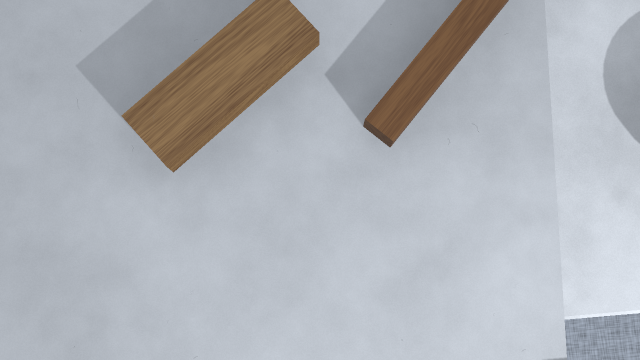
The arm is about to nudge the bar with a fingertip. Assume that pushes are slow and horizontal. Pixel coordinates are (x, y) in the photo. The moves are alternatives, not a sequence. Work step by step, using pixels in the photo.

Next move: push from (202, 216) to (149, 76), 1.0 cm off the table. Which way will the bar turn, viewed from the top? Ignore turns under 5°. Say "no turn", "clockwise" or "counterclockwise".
Center of mass: (223, 79)
Looking along the push, its line passes 4.3 cm left of the center of mass.
Pushing on the left turns it clockwise.
Answer: clockwise

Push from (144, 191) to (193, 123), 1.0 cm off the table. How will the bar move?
Center of mass: (223, 79)
Looking along the push, its line passes 0.1 cm right of the center of mass.
That leaves almost no lever to turn it.
Answer: It slides along with almost no turn.

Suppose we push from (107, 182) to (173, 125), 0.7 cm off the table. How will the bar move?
Center of mass: (223, 79)
The line of the push goes through the center of mass.
That leaves almost no lever to turn it.
Answer: It slides along with almost no turn.
